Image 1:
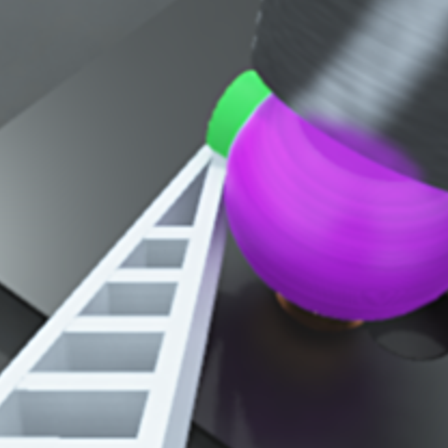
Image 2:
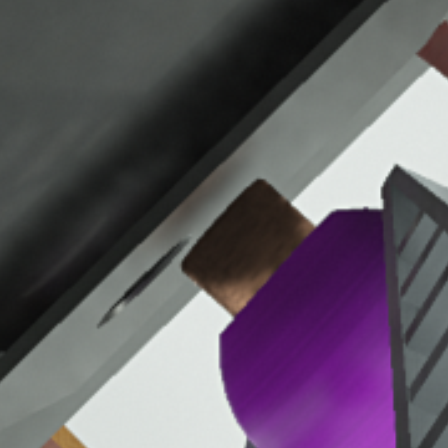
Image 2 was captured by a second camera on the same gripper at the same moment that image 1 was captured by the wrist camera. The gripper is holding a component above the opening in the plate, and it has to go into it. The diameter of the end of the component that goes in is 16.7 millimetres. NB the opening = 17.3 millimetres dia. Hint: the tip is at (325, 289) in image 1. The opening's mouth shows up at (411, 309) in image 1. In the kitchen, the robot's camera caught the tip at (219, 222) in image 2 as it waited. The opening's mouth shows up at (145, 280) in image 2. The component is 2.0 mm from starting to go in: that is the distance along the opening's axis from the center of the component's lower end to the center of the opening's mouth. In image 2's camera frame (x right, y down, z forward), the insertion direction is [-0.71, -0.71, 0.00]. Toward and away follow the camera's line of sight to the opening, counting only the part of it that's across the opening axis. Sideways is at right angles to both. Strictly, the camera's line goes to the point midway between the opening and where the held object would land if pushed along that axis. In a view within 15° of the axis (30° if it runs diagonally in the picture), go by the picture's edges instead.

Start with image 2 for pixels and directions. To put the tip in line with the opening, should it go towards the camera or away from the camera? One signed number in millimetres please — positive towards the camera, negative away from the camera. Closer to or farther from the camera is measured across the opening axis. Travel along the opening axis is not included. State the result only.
-7.8

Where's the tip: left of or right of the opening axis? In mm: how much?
12.9 mm right

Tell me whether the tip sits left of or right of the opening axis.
right

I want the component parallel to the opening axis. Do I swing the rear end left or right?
left

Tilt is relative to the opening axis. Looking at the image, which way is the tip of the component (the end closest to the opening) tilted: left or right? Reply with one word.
left
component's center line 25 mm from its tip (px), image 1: (357, 186)
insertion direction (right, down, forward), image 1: [-0.22, 0.69, 0.69]
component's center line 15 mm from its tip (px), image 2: (302, 296)
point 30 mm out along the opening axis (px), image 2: (295, 430)
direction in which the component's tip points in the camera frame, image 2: [-0.74, -0.67, 0.00]
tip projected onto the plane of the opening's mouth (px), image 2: (209, 211)
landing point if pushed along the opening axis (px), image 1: (322, 296)
